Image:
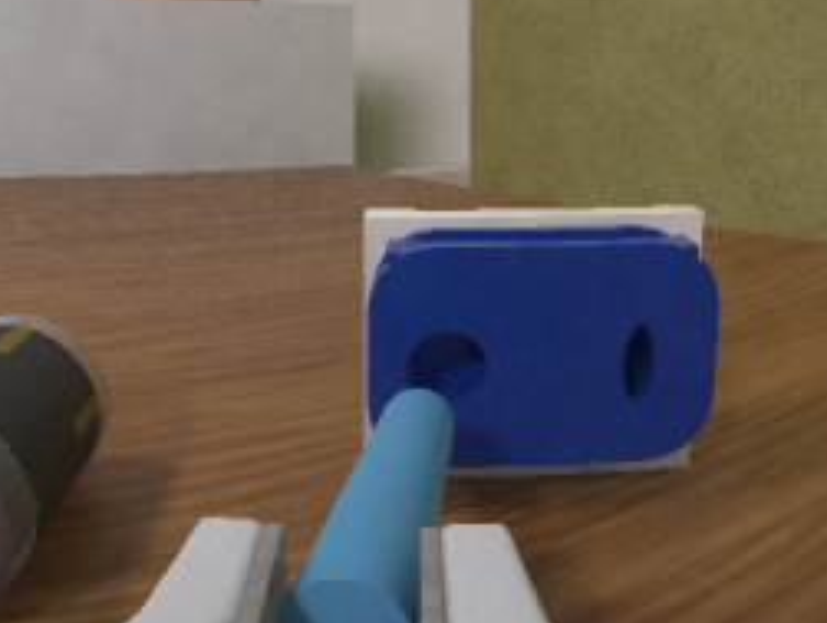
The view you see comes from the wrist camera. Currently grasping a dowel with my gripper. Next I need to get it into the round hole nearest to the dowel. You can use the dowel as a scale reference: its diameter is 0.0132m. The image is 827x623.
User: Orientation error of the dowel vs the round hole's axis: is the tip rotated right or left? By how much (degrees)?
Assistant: 4 degrees right
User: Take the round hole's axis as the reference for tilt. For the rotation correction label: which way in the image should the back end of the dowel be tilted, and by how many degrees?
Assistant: Right, 4°
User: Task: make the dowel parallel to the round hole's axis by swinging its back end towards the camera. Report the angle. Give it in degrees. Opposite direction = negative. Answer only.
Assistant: -8
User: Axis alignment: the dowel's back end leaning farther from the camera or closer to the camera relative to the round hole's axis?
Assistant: Closer
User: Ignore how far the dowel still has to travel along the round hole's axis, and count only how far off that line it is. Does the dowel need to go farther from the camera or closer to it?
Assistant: Closer to the camera, by 1.2 mm.
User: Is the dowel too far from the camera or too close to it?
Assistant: Too far from the camera, by 1.2 mm.
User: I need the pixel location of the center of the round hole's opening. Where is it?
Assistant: [447, 369]
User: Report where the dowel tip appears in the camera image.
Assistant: [418, 423]
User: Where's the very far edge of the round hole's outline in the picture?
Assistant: [447, 406]
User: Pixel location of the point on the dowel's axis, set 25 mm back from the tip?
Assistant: [405, 462]
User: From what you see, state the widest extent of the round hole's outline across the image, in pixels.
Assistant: 81
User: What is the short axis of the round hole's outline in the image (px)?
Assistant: 75
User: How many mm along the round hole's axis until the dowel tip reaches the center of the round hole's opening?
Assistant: 27.2 mm
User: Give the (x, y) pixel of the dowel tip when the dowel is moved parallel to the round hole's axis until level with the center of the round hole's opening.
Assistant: [419, 375]
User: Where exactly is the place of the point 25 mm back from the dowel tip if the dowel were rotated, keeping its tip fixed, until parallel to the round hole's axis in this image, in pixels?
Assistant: [415, 481]
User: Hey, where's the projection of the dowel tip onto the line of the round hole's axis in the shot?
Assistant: [449, 417]
